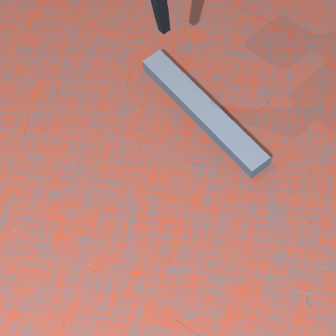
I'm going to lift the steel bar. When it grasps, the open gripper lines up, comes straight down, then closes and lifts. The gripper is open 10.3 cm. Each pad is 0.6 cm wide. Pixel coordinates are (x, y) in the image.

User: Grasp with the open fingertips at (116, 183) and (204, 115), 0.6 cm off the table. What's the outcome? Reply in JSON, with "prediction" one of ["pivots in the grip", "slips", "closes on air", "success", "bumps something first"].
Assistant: {"prediction": "bumps something first"}
